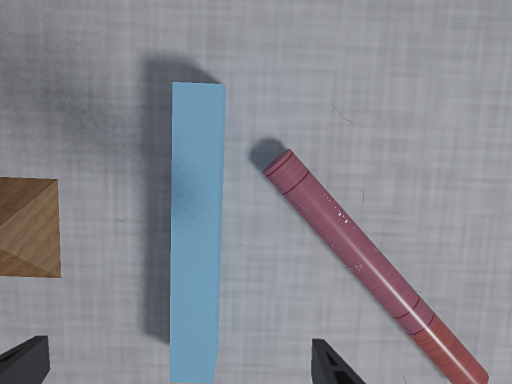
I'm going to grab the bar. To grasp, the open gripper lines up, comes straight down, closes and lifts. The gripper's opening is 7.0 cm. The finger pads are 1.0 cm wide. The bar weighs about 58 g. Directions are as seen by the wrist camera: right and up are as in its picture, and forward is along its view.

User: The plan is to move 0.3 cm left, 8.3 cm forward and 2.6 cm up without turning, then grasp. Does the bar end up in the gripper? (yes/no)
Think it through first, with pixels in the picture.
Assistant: Open fingertips: (122, 230) and (282, 232)
Their height above the table: 1.1 cm
Way in: clear.
The fingers overlap it by 1.7 cm from their tips.
Width at the pads: 1.8 cm
Once gripped, the pads press on it head-on.
Weight: about 58 g
Center of mass: (198, 232), 0.1 cm horizontally from the middle of where it's gripped
The pads can hold that.
Answer: yes
